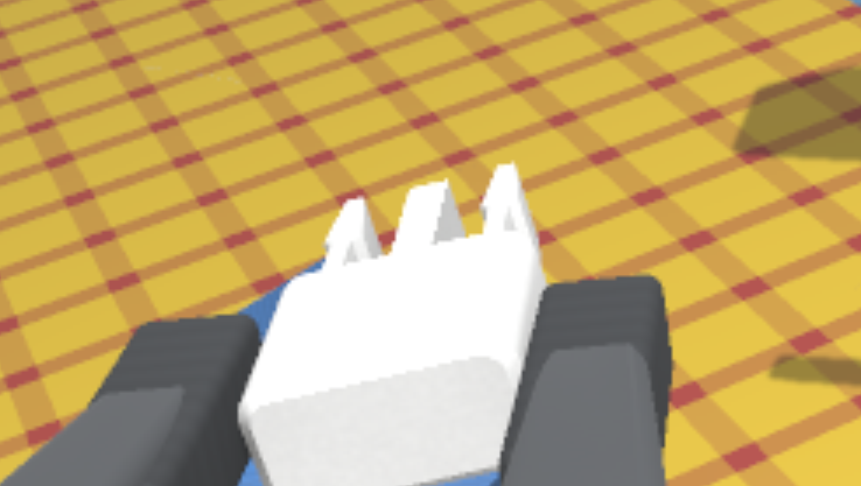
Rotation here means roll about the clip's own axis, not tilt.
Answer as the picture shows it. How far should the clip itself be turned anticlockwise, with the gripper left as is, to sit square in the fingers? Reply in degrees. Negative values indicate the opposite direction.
-7
